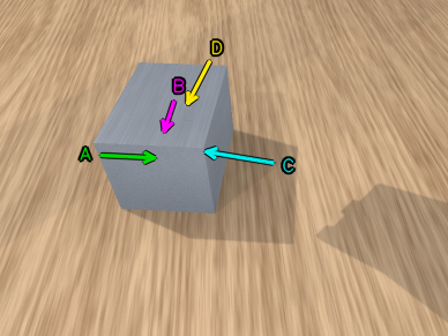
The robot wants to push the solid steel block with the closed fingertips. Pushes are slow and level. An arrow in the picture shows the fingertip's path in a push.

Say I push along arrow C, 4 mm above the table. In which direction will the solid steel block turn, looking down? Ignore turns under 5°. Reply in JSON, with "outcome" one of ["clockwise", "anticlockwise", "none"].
{"outcome": "anticlockwise"}
